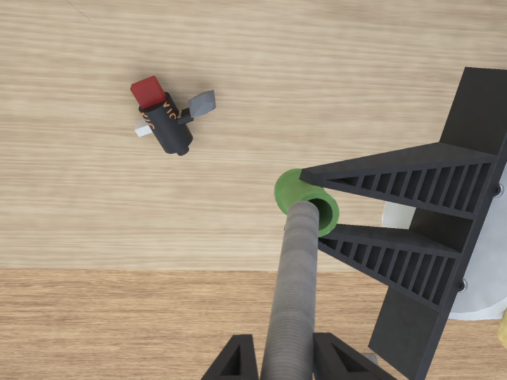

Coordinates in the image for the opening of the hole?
(316, 214)

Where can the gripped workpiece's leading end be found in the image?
(303, 214)

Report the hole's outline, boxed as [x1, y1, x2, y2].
[299, 198, 332, 230]

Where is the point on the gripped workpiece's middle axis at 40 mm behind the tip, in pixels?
(290, 334)

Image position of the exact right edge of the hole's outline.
(332, 214)

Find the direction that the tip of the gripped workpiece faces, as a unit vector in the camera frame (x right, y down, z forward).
[0.15, -0.44, 0.88]

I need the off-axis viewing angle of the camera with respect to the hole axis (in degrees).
18 deg

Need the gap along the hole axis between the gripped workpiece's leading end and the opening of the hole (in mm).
1.4 mm

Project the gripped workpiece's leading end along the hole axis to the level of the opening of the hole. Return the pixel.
(302, 213)

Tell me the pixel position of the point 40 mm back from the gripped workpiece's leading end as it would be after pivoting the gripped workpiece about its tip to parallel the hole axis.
(346, 276)

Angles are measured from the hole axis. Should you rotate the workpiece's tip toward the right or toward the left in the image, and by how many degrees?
Toward the left, 12°

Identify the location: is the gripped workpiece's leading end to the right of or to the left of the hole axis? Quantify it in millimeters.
Left, 3.5 mm

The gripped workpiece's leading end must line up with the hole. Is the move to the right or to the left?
Right

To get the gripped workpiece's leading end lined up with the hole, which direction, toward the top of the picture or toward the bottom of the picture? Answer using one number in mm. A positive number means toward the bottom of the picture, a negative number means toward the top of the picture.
0.4

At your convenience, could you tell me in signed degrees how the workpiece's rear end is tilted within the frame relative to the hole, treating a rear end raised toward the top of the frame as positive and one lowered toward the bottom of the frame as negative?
-16°

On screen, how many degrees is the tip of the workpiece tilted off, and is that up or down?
16°, up
